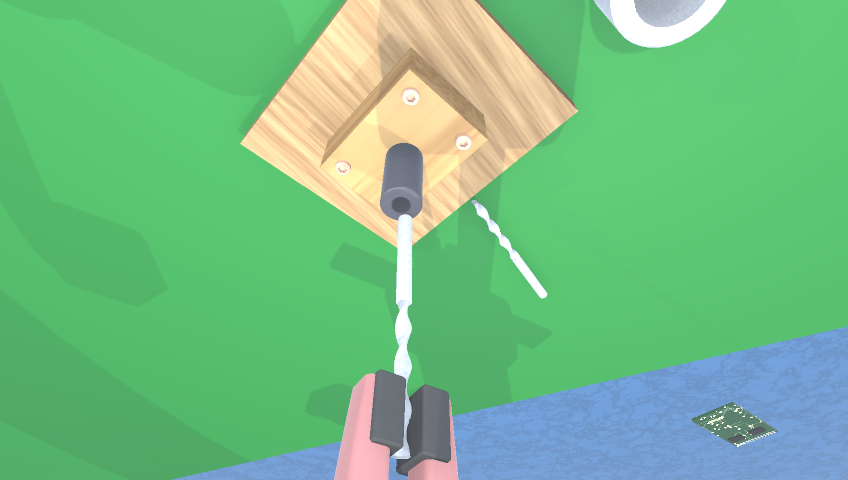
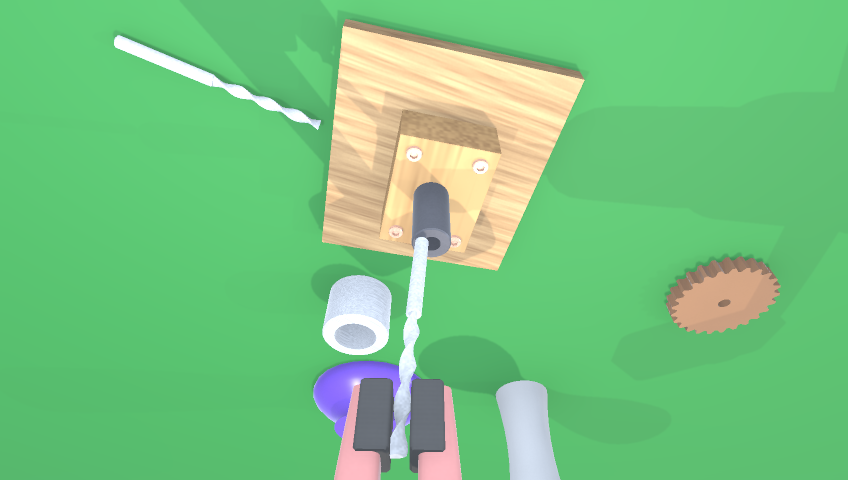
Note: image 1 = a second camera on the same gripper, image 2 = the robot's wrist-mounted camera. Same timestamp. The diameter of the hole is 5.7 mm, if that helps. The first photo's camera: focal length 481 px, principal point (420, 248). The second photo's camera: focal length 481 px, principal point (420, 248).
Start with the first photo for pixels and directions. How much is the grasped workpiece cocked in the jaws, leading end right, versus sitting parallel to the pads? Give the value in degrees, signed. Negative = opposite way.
-4
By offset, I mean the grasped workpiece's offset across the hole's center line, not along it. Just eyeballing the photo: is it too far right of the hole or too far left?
It's too far right.
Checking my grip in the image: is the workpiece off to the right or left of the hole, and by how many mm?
Right, 1.5 mm
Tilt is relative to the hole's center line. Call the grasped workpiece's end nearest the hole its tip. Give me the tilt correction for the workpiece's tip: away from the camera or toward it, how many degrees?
Away from the camera, 5°
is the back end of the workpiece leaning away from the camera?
yes
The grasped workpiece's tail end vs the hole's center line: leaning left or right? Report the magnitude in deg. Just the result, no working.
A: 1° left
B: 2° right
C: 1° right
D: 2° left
B
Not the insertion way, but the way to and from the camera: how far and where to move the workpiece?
3.5 mm closer to the camera
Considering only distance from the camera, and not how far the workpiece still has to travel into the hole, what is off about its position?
It is too far from the camera
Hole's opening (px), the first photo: (401, 205)
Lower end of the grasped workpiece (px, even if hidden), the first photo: (405, 218)
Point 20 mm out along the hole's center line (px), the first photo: (397, 252)
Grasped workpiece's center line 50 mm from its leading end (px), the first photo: (402, 376)
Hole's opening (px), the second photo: (431, 243)
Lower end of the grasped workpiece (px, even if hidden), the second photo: (422, 241)
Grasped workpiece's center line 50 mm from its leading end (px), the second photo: (405, 381)
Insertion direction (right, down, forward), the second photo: [0.01, -0.68, 0.74]
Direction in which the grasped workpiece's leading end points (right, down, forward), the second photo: [0.07, -0.63, 0.77]
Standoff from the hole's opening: 1.7 mm
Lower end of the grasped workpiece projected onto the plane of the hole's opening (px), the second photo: (422, 237)
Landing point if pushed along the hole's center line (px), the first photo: (405, 214)
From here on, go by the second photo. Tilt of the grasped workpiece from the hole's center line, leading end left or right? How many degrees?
Right, 3°
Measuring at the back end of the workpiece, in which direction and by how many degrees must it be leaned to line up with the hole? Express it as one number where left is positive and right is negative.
-3°
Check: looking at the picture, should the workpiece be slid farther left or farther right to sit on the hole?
Farther right
